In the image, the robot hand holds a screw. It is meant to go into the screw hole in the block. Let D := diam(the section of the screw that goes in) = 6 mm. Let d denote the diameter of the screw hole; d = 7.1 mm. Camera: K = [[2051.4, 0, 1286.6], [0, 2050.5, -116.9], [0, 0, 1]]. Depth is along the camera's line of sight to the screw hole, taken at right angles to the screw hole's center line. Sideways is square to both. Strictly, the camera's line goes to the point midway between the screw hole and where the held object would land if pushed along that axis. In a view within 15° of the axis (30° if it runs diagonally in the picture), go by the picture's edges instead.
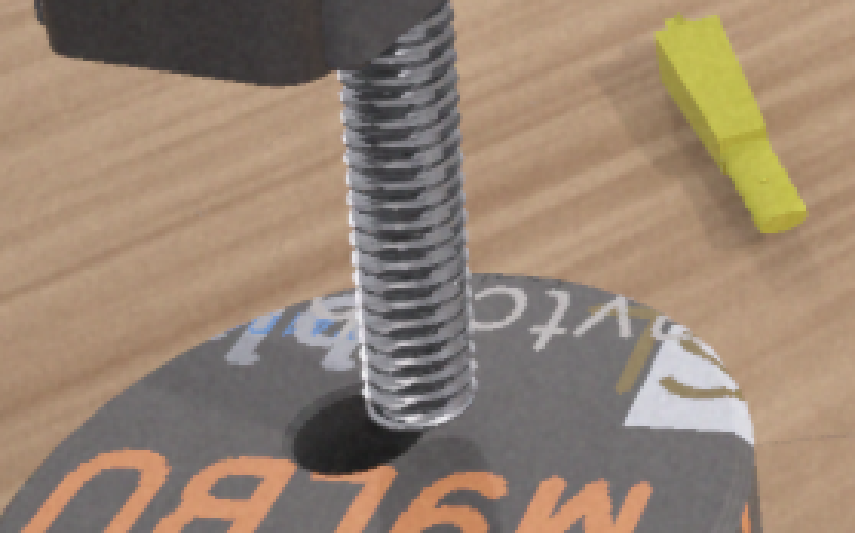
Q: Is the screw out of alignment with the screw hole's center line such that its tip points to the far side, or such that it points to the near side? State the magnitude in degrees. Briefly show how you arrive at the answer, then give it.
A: If it were straight, the screw would be seen about 52° from end-on
It's seen about 55° from end-on
Its tail end leans 55 - 52 = 3° to the far side, so its tip points to the near side
Answer: 3° to the near side
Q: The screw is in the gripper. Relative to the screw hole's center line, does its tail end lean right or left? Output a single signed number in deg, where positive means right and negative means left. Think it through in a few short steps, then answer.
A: Tip at (421, 402)
20 mm back along its center line: (399, 92)
If it were straight, that would be at (364, 108)
The difference has a component of 38.1 px right
At about 20.64 px/mm, that's 38.1 / 20.64 = 1.8 mm
Its tail end leans asin(1.8 / 20) = 5° that way, so its tip points left
Answer: +5
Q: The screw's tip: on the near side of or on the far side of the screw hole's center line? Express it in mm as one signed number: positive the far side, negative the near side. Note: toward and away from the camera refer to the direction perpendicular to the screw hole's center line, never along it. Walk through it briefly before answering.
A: Tip at (421, 402), screw hole at (358, 427)
Gap along the axis ≈ 2.4 mm
Pushed straight in, it lands at (428, 434)
Its miss has a component of 26.1 px to the near side
Scale that way ≈ 11.0 px/mm
Offset = 26.1 / 11.0 = 2.4 mm
Answer: -2.4
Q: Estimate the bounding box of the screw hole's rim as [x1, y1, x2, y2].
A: [291, 386, 424, 470]
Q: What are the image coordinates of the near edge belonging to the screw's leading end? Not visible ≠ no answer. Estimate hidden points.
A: (428, 432)
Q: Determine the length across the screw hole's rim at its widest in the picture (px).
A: 137
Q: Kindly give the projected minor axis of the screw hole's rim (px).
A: 76
